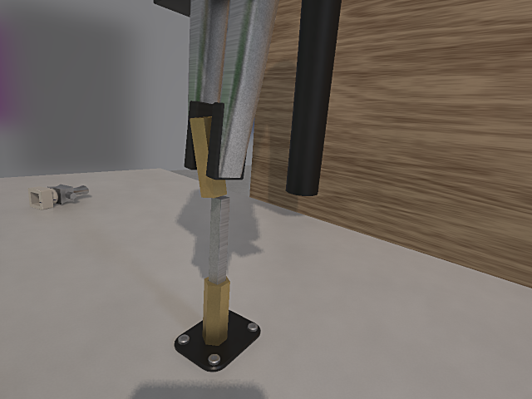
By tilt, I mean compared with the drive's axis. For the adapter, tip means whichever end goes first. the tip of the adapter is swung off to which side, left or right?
right
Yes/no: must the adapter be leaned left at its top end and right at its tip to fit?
no
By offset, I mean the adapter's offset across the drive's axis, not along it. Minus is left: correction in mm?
3.0 mm
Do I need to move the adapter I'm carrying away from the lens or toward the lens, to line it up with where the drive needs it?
I need to move it away from the lens.
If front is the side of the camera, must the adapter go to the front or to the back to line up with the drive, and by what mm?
To the back, 2.9 mm.
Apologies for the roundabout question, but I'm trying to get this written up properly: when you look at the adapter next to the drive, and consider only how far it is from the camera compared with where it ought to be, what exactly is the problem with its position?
It's too close to the camera
